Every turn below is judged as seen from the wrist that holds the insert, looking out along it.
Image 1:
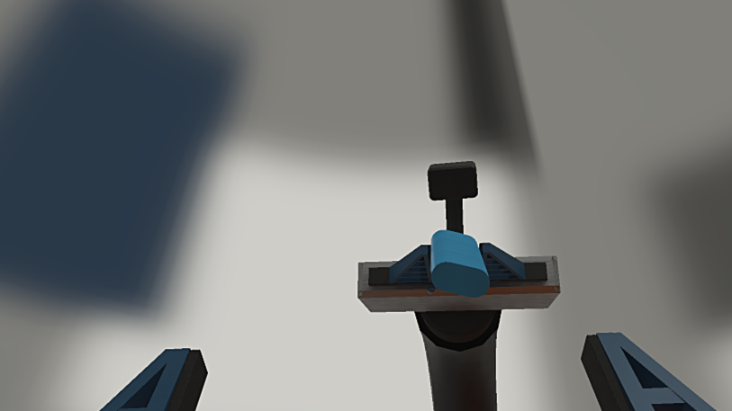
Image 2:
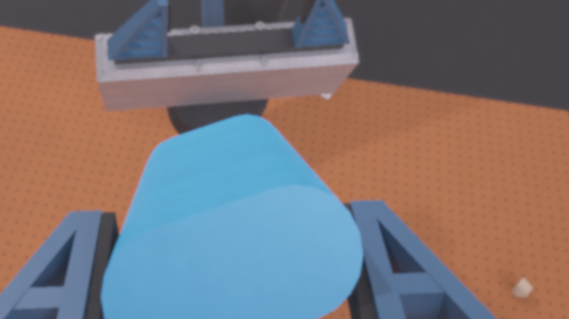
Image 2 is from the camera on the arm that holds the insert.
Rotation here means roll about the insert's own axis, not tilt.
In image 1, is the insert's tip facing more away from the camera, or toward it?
toward
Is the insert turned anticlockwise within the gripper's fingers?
yes
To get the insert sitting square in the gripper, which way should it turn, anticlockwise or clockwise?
clockwise
